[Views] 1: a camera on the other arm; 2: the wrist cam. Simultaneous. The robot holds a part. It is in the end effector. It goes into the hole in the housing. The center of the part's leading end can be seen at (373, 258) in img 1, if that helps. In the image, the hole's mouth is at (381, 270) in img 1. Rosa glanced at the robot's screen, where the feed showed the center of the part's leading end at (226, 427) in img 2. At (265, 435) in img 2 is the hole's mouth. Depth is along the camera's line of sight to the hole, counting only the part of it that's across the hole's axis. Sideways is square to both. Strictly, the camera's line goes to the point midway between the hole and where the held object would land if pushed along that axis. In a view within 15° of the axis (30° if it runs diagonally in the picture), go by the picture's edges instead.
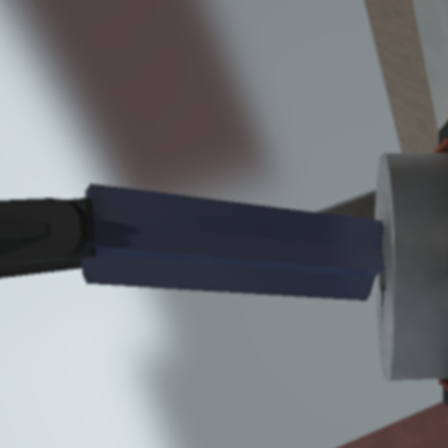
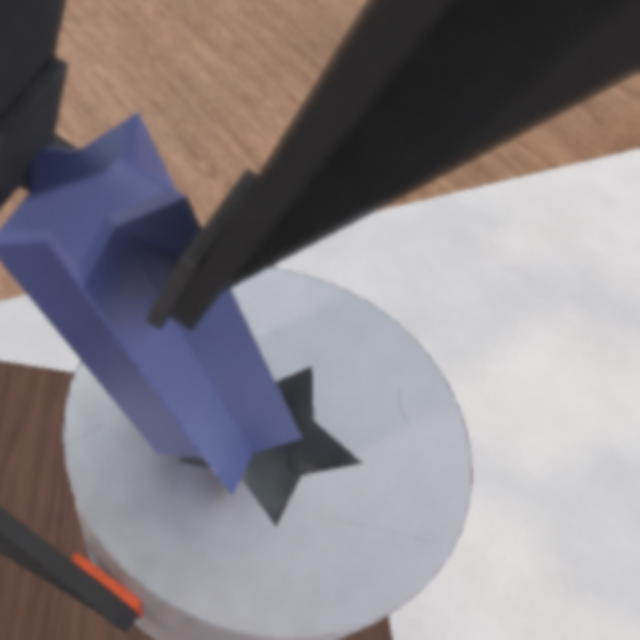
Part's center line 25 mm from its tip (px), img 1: (298, 250)
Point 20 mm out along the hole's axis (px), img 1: (323, 271)
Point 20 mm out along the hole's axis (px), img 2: (279, 402)
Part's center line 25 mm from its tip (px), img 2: (192, 374)
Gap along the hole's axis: 3.2 mm
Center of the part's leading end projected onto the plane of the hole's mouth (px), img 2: (224, 432)
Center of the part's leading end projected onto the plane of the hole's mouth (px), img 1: (383, 258)
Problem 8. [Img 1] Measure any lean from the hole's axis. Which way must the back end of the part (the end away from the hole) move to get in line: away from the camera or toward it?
Away from the camera
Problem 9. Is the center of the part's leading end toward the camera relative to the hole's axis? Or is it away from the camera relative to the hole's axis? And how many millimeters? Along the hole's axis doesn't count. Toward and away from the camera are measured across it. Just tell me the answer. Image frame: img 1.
Toward, 6.5 mm
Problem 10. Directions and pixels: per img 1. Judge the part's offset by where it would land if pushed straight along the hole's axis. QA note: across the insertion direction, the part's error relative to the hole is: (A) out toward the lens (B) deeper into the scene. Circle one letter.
A
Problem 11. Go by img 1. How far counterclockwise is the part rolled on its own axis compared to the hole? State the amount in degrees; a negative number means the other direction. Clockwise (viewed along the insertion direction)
1.0
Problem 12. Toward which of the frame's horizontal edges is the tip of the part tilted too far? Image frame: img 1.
Toward the bottom edge
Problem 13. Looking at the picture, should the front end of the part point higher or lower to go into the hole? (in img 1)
higher
